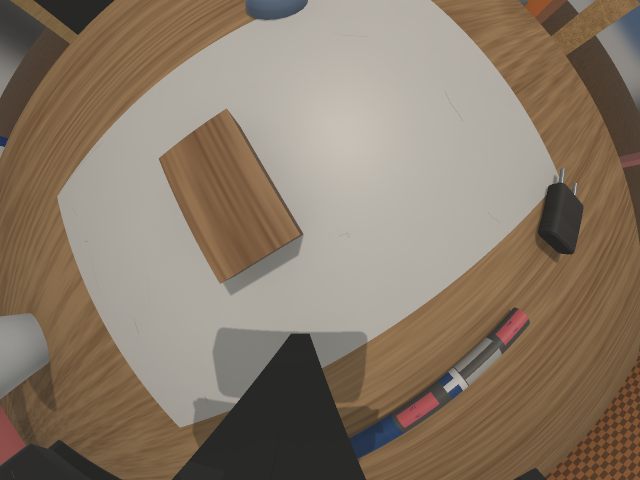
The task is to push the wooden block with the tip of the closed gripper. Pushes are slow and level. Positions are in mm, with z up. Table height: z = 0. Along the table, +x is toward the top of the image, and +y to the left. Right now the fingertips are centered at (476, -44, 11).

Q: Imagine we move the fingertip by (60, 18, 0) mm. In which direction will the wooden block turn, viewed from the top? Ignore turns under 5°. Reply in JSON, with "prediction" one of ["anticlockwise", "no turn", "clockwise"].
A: {"prediction": "anticlockwise"}
